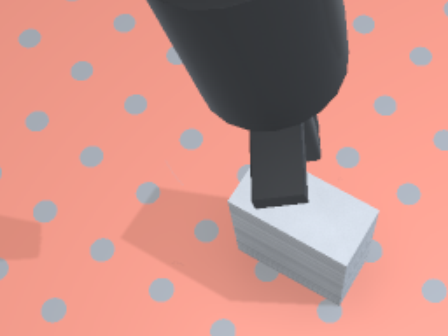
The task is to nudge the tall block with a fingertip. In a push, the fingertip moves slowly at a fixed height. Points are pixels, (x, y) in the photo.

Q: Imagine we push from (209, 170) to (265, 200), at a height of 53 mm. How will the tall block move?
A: It slides along with almost no turn.
